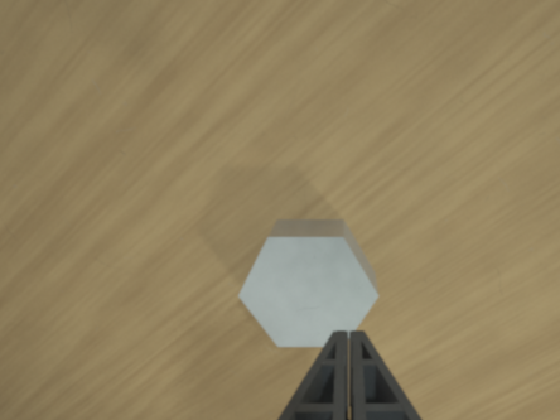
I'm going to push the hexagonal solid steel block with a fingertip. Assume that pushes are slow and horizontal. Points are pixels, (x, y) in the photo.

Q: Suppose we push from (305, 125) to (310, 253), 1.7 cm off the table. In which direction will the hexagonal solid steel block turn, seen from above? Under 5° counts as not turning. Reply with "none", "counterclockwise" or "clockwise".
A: none

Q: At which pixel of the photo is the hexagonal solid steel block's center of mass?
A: (310, 283)

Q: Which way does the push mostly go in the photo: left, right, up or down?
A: down
